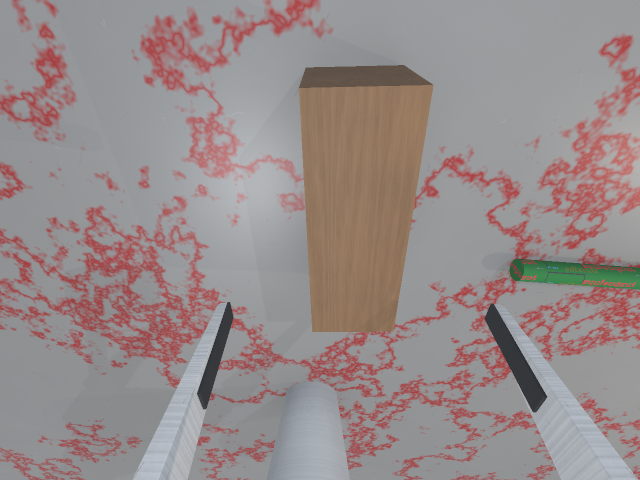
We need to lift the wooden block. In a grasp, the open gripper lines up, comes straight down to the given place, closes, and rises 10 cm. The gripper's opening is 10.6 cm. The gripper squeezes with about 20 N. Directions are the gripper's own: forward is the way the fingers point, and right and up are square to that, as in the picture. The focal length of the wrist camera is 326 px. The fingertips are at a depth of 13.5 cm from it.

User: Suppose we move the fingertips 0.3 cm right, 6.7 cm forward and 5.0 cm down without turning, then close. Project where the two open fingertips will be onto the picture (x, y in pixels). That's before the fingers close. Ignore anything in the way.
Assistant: (270, 286) and (428, 287)

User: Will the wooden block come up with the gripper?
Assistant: Yes.
